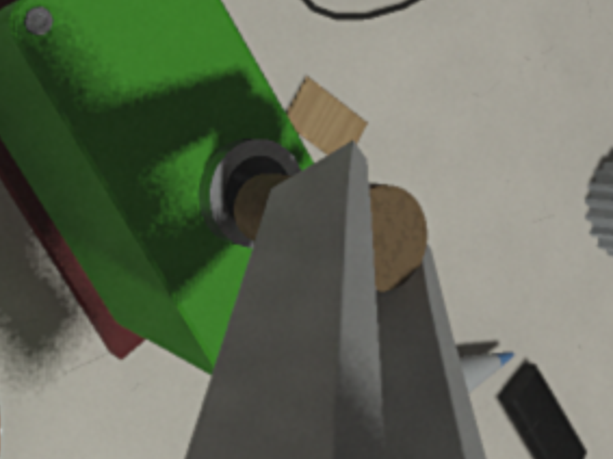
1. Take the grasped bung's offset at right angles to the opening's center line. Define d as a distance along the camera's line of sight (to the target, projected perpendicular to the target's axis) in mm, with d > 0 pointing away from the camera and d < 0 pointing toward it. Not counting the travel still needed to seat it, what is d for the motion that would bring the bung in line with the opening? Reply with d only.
2.5
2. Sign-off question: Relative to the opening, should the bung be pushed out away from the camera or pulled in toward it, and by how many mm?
Out away from the camera, 2.5 mm
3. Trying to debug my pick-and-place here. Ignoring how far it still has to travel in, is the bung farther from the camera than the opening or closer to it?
Closer
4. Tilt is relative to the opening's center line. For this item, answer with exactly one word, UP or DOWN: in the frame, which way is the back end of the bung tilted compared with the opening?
DOWN
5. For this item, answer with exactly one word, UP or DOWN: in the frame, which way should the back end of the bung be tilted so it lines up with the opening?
UP
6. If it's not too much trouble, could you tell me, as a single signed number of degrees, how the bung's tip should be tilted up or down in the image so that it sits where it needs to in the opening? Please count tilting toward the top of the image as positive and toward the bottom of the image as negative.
-2°
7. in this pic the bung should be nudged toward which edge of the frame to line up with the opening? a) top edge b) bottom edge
a
